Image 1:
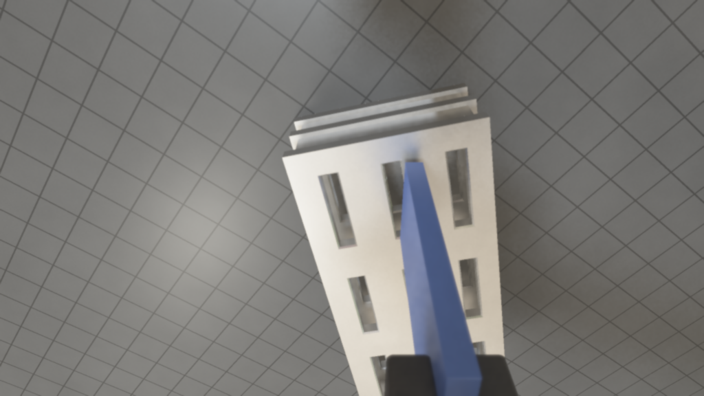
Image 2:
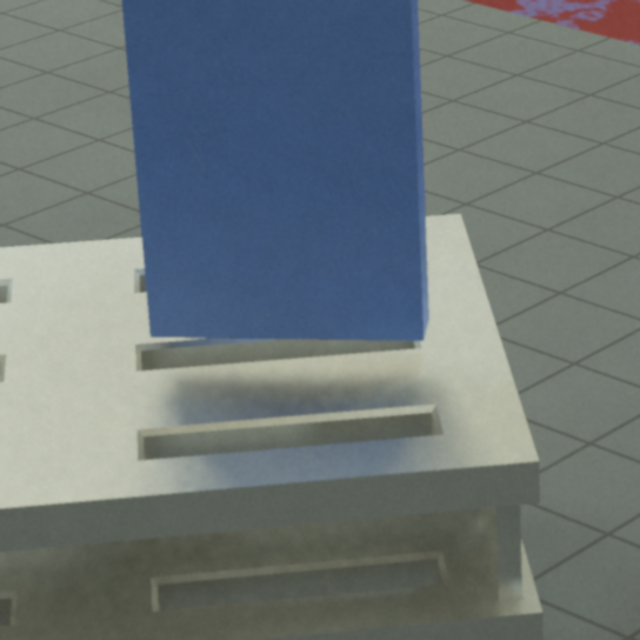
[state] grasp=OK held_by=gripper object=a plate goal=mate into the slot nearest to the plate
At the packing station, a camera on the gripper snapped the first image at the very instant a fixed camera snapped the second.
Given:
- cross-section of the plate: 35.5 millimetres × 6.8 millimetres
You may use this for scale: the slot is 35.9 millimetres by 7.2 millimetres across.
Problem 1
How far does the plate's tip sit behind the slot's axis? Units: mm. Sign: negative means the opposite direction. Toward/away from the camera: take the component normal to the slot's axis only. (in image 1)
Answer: -2
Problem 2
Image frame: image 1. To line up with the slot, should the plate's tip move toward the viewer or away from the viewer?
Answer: Away
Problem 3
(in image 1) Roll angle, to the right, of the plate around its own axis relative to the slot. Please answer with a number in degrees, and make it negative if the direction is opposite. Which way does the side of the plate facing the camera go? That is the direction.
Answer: +12
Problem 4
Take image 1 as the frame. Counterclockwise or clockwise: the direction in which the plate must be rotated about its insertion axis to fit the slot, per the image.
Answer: counterclockwise
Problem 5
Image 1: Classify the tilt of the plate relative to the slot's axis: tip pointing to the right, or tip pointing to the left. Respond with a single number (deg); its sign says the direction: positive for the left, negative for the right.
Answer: -1
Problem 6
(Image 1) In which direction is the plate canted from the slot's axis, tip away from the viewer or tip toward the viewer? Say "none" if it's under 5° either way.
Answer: none
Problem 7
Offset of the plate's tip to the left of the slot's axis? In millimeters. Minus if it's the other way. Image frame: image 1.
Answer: -5
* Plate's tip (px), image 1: x=410, y=202
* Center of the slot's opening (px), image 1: x=398, y=201
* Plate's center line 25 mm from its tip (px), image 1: x=417, y=238
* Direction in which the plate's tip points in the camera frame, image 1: [0.02, -0.50, 0.86]
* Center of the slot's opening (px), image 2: x=278, y=346
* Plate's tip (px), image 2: x=290, y=329
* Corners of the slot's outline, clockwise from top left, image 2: x=140, y=345, x=410, y=324, x=416, y=346, x=141, y=368
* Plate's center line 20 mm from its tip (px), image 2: x=282, y=185
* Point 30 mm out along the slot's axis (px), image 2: x=263, y=133
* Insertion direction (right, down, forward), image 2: [0.01, 0.91, 0.42]
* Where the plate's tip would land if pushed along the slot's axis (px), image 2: x=292, y=360
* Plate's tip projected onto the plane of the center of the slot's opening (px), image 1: x=409, y=196
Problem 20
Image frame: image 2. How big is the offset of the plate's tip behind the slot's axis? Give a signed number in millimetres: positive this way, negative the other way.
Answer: -5
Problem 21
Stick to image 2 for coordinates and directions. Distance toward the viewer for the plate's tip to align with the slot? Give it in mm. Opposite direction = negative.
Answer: -5
